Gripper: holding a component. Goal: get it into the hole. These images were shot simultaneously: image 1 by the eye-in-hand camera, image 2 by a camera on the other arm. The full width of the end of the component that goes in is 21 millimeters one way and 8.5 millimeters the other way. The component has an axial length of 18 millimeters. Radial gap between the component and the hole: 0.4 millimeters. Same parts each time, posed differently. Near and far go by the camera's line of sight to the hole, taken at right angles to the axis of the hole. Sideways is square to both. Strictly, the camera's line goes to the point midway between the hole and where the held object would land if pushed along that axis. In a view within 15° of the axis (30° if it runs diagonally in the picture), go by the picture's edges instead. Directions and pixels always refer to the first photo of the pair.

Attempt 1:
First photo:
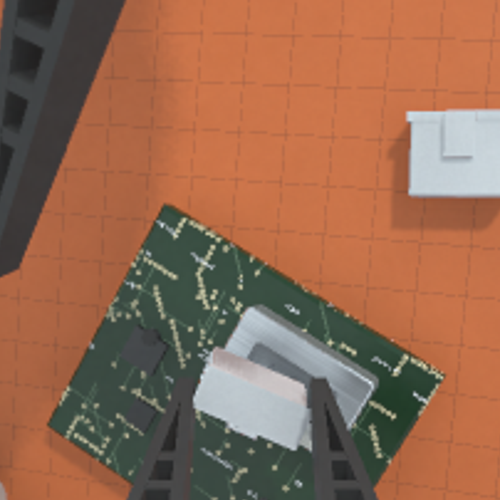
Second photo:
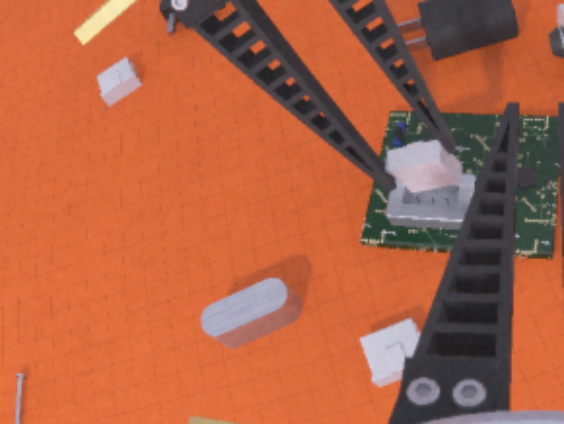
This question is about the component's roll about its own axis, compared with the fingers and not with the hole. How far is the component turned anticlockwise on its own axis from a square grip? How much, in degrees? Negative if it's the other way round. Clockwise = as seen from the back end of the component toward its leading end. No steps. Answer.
-24
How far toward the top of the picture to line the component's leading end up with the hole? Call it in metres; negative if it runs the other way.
-0.0037
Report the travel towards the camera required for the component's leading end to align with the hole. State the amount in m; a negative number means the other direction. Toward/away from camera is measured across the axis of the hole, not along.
0.0032
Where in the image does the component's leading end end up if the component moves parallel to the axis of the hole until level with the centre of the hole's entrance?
[267, 375]
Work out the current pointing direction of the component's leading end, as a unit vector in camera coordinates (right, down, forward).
[0.00, -0.24, 0.97]

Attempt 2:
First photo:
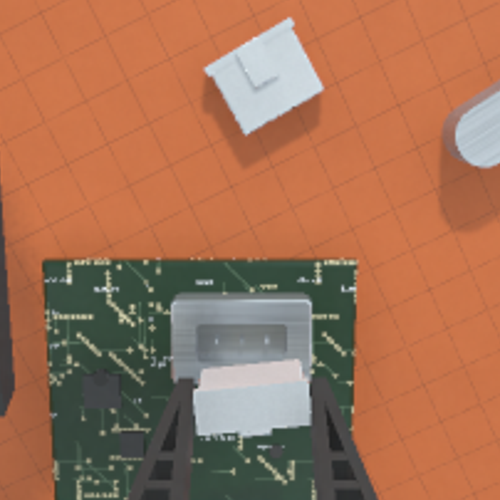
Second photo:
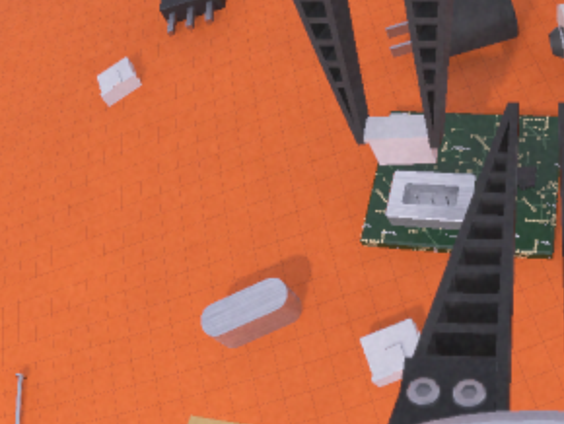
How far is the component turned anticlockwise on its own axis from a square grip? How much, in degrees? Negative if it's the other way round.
6
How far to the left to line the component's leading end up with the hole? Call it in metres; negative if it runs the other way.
0.0025
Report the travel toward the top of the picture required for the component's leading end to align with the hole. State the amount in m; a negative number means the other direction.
0.0014
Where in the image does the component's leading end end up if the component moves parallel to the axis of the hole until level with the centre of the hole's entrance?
[252, 349]
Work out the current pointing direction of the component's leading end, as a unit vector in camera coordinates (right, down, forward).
[0.00, -0.24, 0.97]
